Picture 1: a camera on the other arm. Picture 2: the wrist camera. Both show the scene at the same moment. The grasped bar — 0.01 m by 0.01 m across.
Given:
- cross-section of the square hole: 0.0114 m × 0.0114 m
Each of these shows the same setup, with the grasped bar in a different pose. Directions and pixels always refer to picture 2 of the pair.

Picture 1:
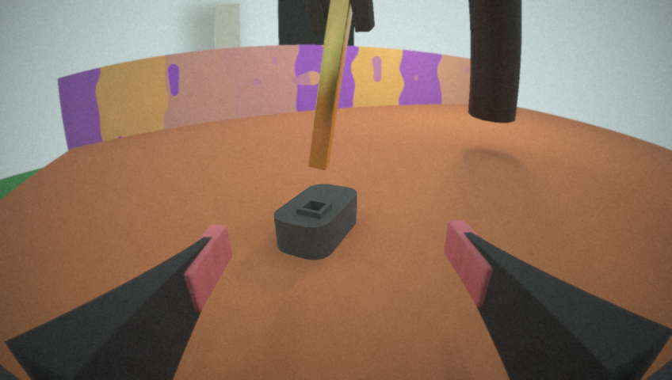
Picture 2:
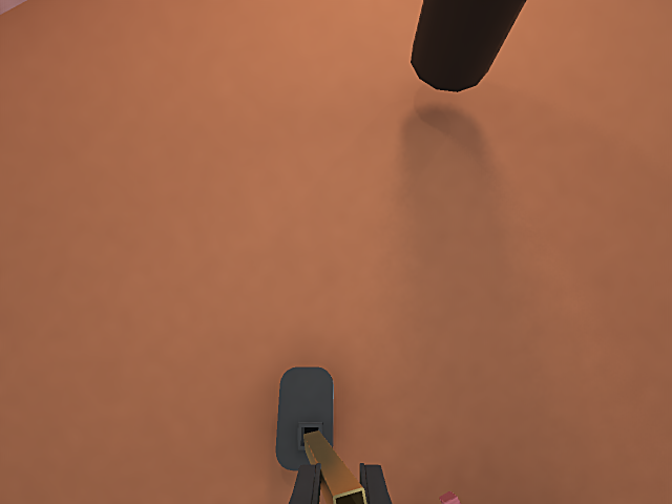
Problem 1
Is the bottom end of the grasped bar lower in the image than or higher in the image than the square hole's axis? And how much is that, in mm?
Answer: Higher, 0.3 mm
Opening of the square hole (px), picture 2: (309, 436)
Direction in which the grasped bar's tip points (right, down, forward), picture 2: [-0.19, 0.32, 0.93]

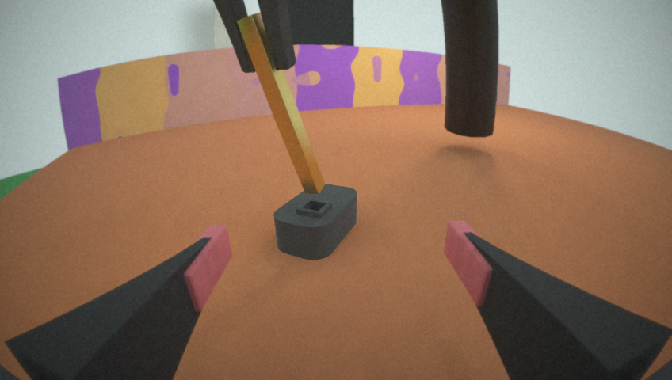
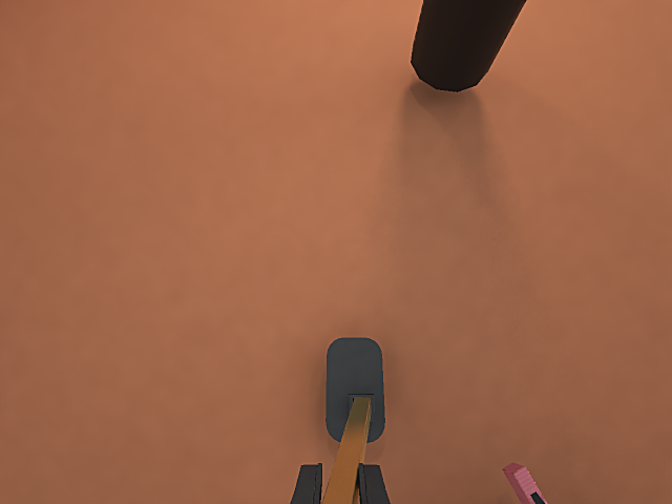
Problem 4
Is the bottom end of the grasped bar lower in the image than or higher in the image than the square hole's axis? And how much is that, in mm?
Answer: Higher, 1.9 mm
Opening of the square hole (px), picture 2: (361, 408)
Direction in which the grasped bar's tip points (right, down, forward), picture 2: [0.15, 0.06, 0.99]
